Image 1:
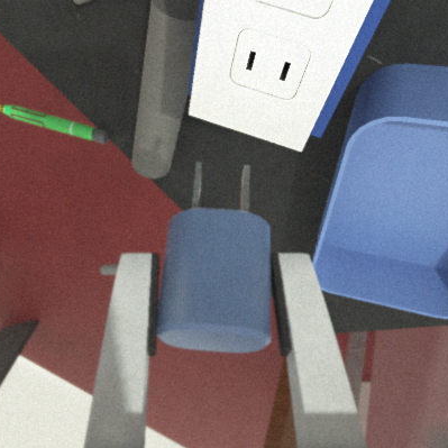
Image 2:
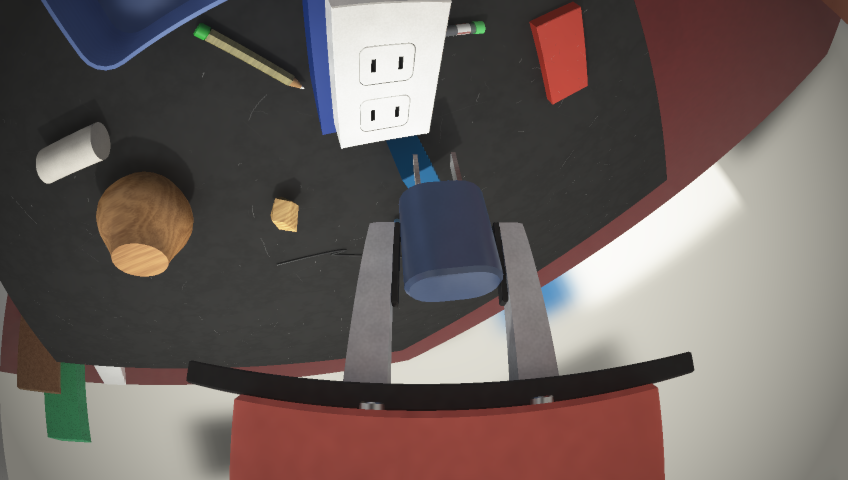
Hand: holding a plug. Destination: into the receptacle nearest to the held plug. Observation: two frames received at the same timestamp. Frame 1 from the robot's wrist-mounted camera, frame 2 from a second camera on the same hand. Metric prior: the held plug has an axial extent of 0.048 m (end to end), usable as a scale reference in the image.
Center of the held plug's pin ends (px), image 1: [222, 170]
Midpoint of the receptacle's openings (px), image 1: [267, 66]
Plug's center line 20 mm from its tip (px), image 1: [218, 233]
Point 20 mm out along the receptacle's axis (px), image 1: [254, 98]
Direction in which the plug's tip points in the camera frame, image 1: [0.09, -0.89, 0.44]
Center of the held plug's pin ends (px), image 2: [433, 159]
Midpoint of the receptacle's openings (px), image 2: [387, 64]
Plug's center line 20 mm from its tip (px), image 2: [441, 203]
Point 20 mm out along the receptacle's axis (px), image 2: [400, 87]
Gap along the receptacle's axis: 59.5 mm
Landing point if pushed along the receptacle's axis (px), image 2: [386, 70]
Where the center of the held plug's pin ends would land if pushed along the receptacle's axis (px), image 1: [271, 57]
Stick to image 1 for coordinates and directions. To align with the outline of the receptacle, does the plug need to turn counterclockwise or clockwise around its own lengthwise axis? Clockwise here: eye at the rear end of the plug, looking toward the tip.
Clockwise
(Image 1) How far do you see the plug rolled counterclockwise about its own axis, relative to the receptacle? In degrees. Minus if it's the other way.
6.2
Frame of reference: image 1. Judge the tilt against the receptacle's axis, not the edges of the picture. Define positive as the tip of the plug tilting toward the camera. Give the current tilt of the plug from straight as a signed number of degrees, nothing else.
3.3
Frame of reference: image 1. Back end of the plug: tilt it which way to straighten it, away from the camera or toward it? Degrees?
Toward the camera, 3.3°
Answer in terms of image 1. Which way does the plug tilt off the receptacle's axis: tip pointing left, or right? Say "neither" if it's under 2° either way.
Left
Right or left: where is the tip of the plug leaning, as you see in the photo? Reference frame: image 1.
left
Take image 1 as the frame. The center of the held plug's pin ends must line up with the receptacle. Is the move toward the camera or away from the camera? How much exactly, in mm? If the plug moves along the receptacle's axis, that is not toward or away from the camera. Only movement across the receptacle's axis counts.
Away, 3.4 mm
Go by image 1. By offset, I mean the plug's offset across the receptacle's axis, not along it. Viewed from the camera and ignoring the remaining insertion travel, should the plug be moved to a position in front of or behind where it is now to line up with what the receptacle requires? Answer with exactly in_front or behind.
behind
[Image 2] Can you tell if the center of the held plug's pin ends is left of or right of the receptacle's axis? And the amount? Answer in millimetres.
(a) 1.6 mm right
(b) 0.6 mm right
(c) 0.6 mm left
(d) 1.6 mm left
d
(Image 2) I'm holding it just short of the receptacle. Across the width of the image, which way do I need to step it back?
To the right.
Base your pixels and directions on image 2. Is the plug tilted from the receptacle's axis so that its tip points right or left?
Right
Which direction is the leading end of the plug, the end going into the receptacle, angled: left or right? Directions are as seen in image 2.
right
